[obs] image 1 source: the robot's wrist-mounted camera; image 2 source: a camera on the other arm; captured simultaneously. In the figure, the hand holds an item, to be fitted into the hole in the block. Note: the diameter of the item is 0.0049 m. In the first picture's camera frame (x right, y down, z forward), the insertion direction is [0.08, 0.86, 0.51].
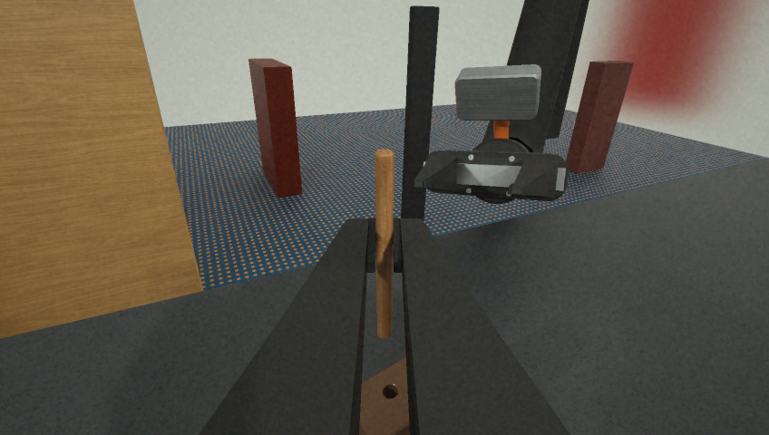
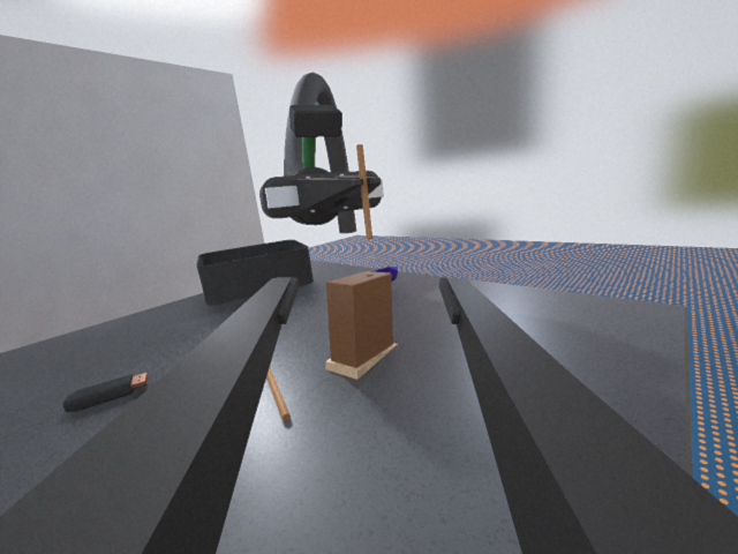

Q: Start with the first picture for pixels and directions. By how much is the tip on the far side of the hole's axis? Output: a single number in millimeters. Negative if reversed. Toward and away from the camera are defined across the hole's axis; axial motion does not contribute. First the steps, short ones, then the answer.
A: The first picture: tip at (384, 333), hole at (390, 391)
The second picture: tip at (369, 238), hole at (369, 275)
Let g be the gap along the axis, d the offset away from the first picture's camera, and s the offset to the right in the first picture
s ≈ 0.1 mm
In the first picture it looks 18.0 mm out along the axis: 0.58 g + 0.82 d = 18.0
In the second picture it looks 27.1 mm out along the axis: 0.98 g - 0.16 d - 0.08 s = 27.1
Solving: g = 28.0 mm, d = 2.1 mm
So: 2.1

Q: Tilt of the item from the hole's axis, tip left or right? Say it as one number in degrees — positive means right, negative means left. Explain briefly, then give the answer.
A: Tip at (384, 333)
50 mm back along its center line: (384, 206)
If it were straight, that would be at (370, 206)
The difference has a component of 13.7 px right
At about 3.6 px/mm, that's 13.7 / 3.6 = 3.8 mm
Its tail end leans asin(3.8 / 50) = 4° that way, so its tip points left
So: -4
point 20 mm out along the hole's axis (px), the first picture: (386, 354)
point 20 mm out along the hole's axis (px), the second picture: (368, 249)
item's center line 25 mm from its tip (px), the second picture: (365, 204)
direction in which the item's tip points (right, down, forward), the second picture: [0.11, 0.97, 0.21]
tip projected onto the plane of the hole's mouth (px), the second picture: (371, 275)
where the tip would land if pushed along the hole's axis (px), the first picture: (390, 385)

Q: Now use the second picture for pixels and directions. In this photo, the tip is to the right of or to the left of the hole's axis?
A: right
